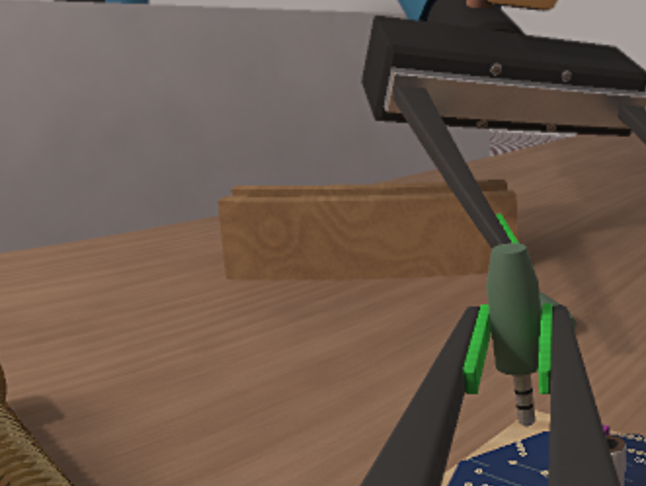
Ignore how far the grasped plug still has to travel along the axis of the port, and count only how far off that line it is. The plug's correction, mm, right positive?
15.9 mm
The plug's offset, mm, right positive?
-15.9 mm
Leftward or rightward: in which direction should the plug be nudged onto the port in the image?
Rightward
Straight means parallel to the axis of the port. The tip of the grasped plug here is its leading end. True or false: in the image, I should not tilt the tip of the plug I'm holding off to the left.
False
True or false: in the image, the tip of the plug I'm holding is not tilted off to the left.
True
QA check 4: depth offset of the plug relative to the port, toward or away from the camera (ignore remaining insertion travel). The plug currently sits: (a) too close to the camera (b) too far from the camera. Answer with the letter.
b
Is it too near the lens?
No
